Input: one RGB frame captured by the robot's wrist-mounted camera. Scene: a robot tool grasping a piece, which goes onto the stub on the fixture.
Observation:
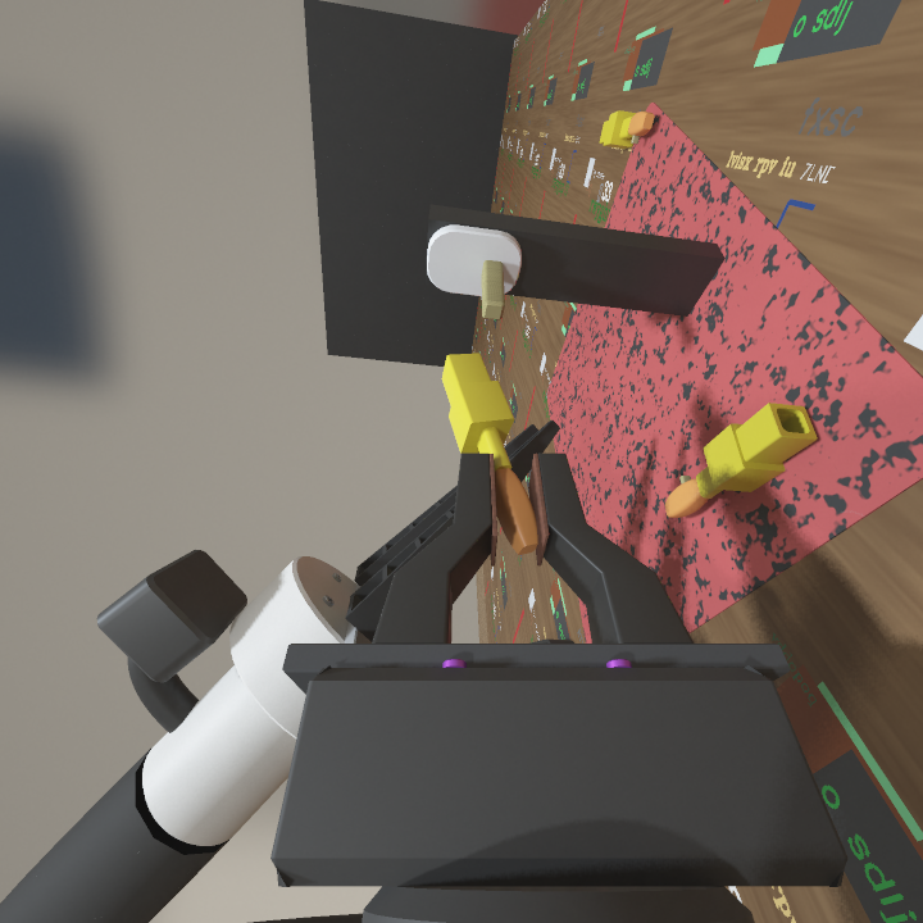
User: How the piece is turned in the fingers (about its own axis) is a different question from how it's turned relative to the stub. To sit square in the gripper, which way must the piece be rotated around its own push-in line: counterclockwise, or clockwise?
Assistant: It must be rotated counterclockwise, by 12 degrees.

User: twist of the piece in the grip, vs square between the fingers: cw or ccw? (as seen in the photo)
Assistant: cw

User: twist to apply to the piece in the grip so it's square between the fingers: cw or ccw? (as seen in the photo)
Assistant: ccw

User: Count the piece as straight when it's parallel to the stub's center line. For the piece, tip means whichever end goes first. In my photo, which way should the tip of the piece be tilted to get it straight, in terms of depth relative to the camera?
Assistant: Away from the camera

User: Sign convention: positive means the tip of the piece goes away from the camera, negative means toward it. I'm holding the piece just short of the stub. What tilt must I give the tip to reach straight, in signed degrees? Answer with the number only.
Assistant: 4

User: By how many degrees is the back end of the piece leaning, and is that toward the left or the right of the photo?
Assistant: 17°, toward the right.

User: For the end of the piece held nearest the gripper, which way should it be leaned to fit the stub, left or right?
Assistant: left

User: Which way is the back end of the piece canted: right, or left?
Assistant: It's canted right.

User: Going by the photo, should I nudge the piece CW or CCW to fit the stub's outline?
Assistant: Nudge it 4° CCW.

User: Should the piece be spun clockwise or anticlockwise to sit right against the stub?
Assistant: anticlockwise

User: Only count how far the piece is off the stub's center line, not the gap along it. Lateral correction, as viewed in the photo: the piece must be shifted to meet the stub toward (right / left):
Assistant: Right

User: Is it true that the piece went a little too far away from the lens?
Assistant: Yes

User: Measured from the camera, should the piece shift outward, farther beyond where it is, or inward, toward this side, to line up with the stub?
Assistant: Inward

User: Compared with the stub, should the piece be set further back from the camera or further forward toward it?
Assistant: Further forward
